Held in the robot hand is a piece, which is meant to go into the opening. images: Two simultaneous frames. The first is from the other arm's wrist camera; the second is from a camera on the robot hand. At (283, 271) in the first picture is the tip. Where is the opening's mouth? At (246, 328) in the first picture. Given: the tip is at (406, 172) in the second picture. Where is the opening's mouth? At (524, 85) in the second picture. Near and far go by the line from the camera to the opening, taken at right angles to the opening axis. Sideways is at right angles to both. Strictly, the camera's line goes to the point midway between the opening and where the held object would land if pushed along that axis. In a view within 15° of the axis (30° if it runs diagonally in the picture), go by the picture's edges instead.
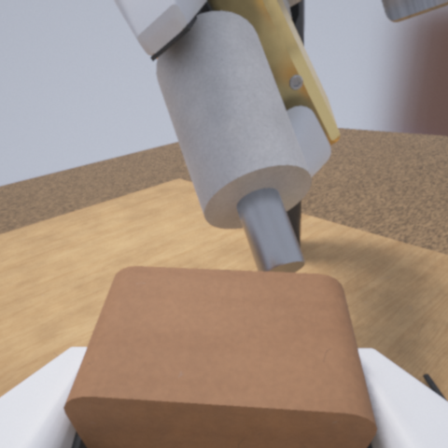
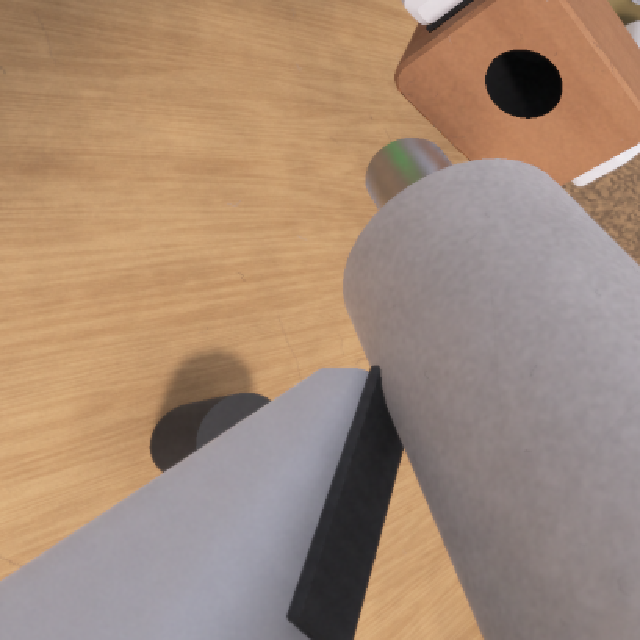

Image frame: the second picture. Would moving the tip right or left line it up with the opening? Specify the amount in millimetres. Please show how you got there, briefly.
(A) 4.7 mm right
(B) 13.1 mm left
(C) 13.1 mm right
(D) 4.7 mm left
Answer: Tip at (406, 172), opening at (524, 85)
Gap along the axis ≈ 26.2 mm
Pushed straight in, it lands at (442, 75)
Its miss has a component of 81.1 px left
Scale that way ≈ 6.18 px/mm
Offset = 81.1 / 6.18 = 13.1 mm
Final answer: C
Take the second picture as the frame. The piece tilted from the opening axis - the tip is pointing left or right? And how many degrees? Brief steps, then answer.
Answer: Tip at (406, 172)
50 mm back along its center line: (603, 461)
If it were straight, that would be at (264, 548)
The difference has a component of 302.4 px right
At about 11.54 px/mm, that's 302.4 / 11.54 = 26.2 mm
Its back end leans asin(26.2 / 50) = 32° that way, so its tip points left
Final answer: 32° left
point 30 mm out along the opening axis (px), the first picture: (248, 226)
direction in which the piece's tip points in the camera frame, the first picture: [0.27, 0.91, -0.30]
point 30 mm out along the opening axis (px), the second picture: (501, 200)
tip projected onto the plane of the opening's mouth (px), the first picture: (290, 363)
